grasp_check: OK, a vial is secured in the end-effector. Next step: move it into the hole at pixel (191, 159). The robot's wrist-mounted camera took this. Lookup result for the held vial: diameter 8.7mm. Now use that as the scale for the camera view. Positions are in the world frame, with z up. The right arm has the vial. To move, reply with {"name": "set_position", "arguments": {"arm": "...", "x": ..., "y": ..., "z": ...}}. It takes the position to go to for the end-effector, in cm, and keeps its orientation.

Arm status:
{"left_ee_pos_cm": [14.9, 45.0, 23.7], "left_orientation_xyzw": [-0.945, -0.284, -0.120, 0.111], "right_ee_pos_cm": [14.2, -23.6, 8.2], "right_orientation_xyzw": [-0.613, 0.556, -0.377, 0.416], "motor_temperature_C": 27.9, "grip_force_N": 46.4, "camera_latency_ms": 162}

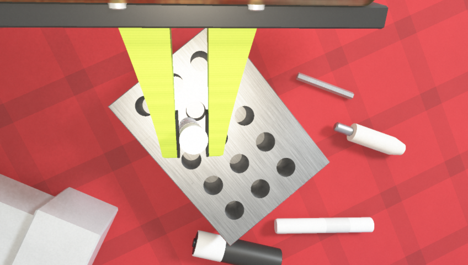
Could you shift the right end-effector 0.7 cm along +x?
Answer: {"name": "set_position", "arguments": {"arm": "right", "x": 14.9, "y": -23.6, "z": 8.2}}
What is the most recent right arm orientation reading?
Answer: [-0.613, 0.556, -0.377, 0.416]
